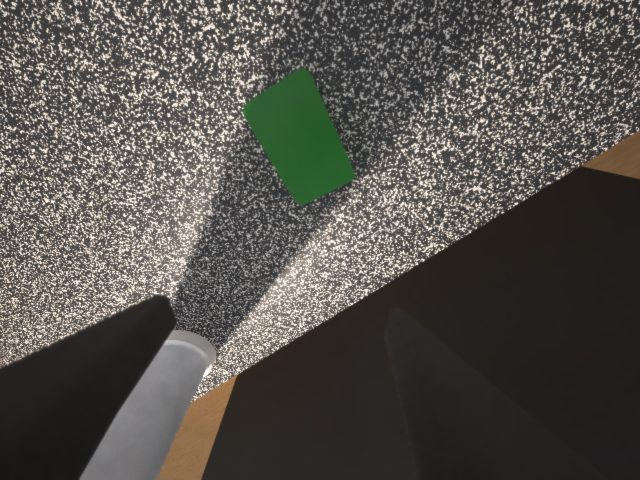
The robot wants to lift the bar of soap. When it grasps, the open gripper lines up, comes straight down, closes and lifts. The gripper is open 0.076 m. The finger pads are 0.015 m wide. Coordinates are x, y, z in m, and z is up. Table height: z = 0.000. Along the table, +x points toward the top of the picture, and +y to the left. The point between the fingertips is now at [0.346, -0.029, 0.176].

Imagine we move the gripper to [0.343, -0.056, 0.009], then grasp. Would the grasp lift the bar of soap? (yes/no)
no

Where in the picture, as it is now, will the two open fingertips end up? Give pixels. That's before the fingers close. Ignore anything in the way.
[299, 186] and [378, 190]

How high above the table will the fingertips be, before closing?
0.009 m
